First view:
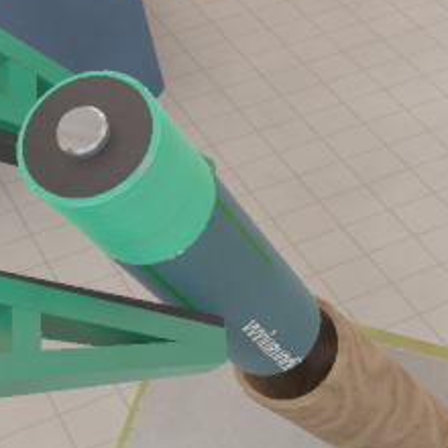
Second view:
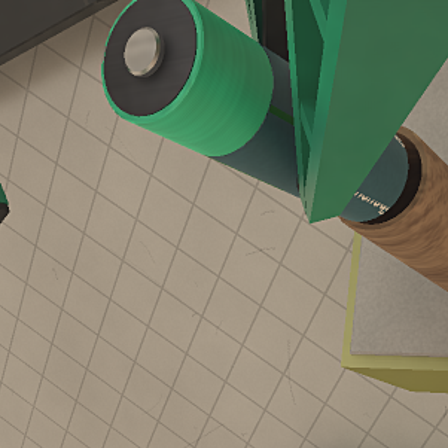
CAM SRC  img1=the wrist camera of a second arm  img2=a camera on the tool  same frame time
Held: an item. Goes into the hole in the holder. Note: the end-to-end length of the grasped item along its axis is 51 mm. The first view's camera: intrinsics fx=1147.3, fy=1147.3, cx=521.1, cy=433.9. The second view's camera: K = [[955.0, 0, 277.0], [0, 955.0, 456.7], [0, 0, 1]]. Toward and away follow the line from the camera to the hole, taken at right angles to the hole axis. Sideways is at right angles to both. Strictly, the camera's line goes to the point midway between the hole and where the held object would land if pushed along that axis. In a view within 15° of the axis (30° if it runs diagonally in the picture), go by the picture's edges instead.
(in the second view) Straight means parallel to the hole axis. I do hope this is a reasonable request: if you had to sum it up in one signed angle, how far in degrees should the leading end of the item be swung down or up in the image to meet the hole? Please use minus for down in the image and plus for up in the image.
-5.0°

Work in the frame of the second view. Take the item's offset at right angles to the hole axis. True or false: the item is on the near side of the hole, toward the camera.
True

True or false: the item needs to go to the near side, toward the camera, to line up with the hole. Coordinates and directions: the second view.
False

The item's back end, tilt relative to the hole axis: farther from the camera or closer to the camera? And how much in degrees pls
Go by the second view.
farther, 0.3 degrees
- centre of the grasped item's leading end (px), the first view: x=270, y=326
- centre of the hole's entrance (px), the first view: x=288, y=349
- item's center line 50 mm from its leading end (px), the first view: x=86, y=135
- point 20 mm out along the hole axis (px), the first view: x=222, y=301
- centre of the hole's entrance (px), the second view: x=377, y=177
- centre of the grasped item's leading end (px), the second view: x=366, y=174
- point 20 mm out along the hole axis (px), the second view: x=319, y=130
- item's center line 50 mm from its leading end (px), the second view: x=148, y=54
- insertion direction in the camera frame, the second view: [0.49, 0.07, 0.87]
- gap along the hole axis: 5.6 mm
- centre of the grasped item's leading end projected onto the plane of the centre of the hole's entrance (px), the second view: x=380, y=186
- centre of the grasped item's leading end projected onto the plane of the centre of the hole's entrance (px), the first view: x=286, y=338

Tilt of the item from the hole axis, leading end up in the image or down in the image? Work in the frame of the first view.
down
